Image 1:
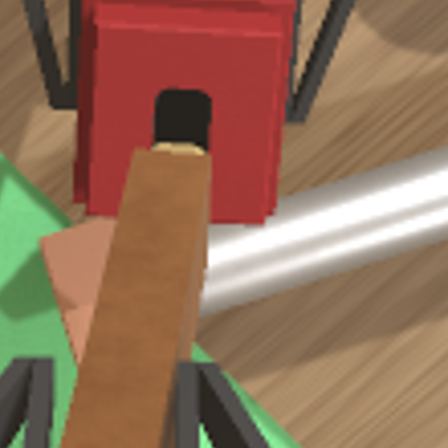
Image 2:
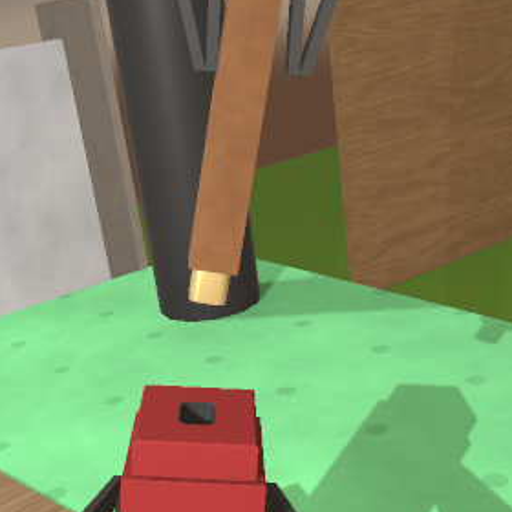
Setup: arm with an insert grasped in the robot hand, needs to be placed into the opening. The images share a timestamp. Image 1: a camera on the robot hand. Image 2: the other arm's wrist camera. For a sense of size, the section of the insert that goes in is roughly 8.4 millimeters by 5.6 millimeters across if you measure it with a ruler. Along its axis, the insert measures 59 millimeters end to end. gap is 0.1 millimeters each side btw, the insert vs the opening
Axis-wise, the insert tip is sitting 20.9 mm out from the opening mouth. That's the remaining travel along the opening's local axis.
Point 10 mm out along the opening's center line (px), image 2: (199,356)
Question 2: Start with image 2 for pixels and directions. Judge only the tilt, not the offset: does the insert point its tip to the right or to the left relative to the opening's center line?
Left
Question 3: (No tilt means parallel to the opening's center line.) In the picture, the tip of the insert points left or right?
left
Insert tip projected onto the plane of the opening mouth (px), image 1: (176,95)
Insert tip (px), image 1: (177,179)
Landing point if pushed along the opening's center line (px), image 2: (201,422)
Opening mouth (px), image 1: (181,127)
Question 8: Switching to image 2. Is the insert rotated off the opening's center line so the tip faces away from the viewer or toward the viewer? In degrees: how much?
Toward, 8°
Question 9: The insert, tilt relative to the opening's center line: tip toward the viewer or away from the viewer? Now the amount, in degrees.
Toward, 8°
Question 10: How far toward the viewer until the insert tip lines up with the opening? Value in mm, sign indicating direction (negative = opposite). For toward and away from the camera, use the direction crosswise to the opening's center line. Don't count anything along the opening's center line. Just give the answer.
-4
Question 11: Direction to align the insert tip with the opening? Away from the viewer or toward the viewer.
Away
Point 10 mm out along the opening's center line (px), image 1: (182,167)
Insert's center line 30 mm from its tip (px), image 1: (136,376)
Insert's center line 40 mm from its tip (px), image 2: (249,18)
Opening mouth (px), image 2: (197,412)
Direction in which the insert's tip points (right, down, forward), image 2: [-0.15, 0.95, 0.27]
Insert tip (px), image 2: (206,299)
